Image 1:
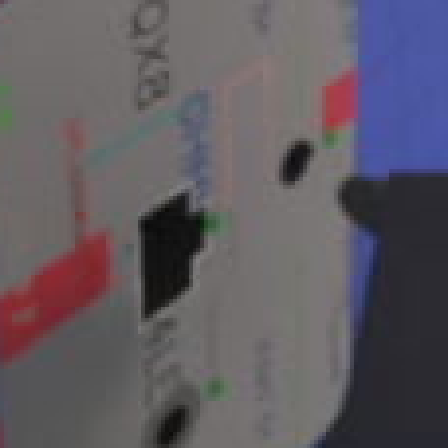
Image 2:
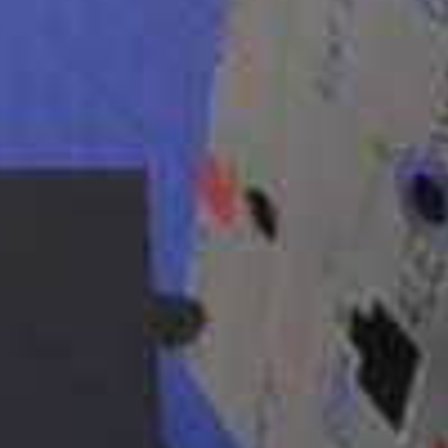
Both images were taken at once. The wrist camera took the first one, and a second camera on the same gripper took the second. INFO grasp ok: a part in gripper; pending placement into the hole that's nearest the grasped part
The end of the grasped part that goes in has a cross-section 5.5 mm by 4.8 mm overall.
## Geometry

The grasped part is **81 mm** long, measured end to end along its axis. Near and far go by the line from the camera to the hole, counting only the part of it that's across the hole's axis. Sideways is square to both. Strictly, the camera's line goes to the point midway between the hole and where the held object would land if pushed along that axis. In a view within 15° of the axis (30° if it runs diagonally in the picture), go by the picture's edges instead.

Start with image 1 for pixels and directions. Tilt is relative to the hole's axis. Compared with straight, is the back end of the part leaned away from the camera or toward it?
Away from the camera

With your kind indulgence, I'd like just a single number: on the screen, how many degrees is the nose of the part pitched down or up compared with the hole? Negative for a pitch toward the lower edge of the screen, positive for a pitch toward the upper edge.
+14°

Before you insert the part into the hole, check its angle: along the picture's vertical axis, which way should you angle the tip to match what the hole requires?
Down

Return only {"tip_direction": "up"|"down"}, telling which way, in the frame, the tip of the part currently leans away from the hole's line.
{"tip_direction": "up"}

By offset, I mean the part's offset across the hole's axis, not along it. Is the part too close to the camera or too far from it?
Too close

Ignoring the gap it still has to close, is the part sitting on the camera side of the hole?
Yes

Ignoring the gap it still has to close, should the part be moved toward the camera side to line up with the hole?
No
